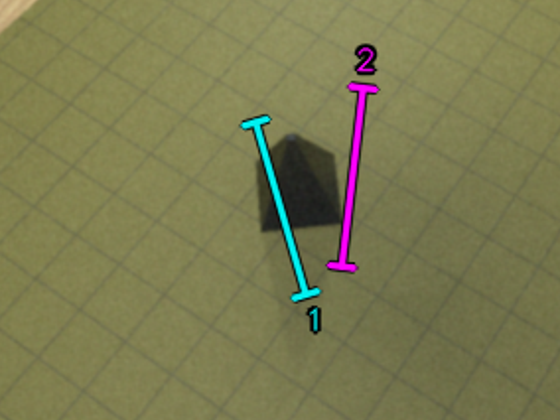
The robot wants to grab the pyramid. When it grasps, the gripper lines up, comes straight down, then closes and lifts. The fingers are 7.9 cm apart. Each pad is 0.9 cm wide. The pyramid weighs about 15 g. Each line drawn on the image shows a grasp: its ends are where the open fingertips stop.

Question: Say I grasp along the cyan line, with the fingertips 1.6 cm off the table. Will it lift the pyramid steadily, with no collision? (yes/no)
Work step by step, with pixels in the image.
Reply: Open fingertips: (255, 122) and (305, 294)
Way in: clear.
The fingers overlap it by 1.7 cm from their tips.
Width at the pads: 2.1 cm
Once gripped, the pads press on it about 20° from head-on.
Weight: about 15 g
Center of mass: (296, 178), 0.8 cm horizontally from the middle of where it's gripped
The pads can hold that.
Answer: yes
